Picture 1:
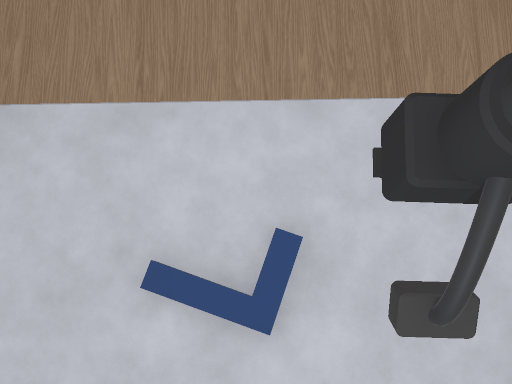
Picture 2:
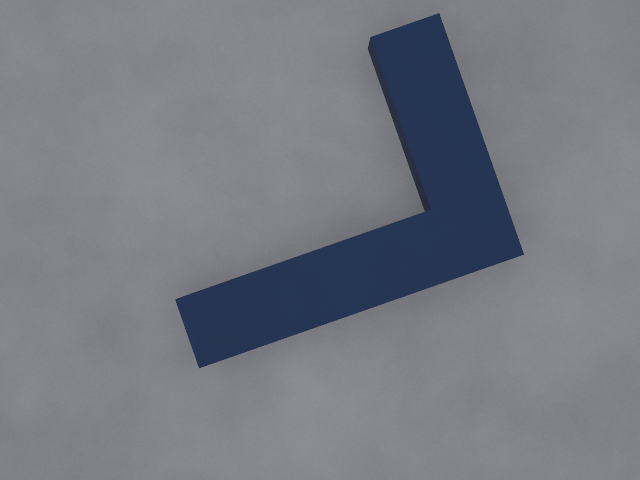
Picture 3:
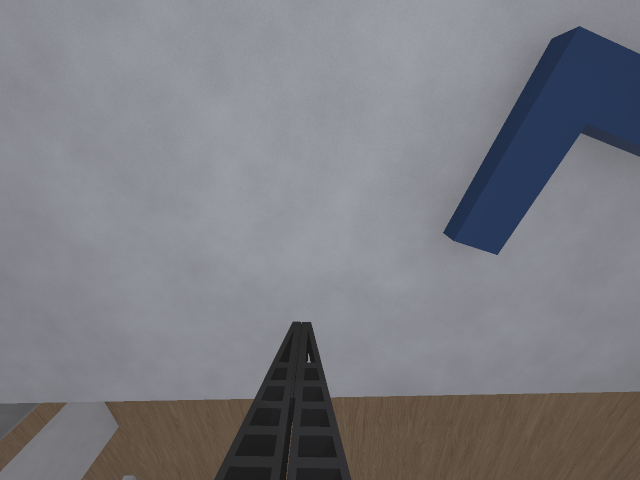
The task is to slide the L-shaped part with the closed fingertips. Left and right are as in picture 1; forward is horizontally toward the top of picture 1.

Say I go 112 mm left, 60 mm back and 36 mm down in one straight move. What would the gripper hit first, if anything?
The L-shaped part
